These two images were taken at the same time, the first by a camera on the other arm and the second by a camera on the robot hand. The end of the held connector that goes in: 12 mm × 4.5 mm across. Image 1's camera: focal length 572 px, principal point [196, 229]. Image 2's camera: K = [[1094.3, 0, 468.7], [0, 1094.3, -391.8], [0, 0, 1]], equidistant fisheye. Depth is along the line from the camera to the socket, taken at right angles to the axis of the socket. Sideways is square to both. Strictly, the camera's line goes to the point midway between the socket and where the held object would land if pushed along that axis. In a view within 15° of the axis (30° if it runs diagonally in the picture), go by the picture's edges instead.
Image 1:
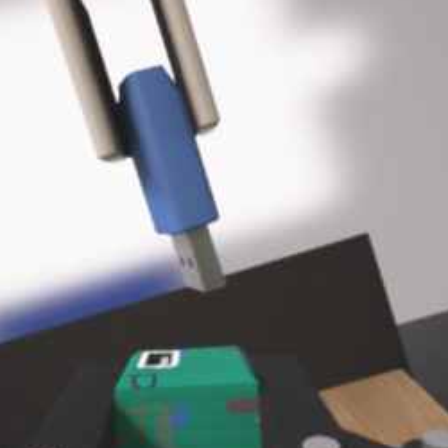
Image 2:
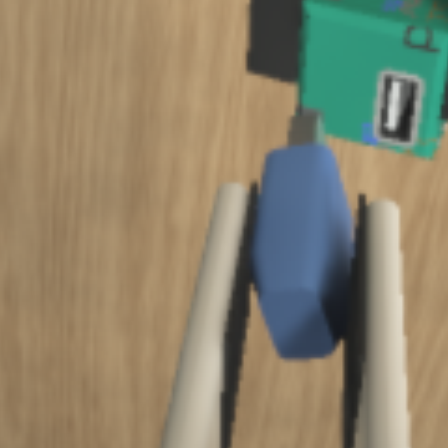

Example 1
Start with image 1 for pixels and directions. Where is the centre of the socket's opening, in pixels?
[159, 358]
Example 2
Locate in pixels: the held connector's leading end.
[205, 285]
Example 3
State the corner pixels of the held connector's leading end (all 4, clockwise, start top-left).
[185, 286], [205, 279], [226, 284], [205, 293]
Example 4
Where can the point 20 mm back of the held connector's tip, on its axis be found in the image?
[174, 187]
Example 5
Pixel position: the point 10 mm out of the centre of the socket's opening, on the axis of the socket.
[156, 307]
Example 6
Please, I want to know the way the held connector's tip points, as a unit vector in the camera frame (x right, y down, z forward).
[0.30, 0.95, 0.11]
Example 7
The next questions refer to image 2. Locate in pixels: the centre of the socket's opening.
[397, 109]
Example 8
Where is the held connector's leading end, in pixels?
[313, 146]
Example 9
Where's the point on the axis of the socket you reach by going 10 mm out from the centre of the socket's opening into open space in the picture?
[381, 145]
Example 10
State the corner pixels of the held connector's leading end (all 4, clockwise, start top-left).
[289, 116], [318, 111], [336, 176], [307, 180]
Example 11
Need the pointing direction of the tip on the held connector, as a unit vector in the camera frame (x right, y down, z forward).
[-0.08, -0.07, 0.99]
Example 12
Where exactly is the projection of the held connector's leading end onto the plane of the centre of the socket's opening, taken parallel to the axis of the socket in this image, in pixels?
[339, 98]
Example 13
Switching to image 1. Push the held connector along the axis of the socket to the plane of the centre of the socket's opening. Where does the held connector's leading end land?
[209, 355]
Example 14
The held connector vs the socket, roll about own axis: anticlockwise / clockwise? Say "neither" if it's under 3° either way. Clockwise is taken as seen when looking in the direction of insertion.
Anticlockwise
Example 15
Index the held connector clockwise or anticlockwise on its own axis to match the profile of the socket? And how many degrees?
18° clockwise
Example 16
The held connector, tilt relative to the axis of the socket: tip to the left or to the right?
Right
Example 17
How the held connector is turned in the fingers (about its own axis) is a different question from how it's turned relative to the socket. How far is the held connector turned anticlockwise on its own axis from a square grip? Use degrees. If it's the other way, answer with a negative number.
18
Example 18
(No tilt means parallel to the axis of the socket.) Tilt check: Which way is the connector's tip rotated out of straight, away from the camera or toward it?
The tip is rotated 7° away from the camera.
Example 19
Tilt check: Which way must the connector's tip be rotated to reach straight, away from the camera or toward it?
The tip must be rotated 7° toward the camera.
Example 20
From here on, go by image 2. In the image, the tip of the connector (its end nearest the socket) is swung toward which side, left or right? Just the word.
left
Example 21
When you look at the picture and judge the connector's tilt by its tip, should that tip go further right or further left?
The tip should go further right.
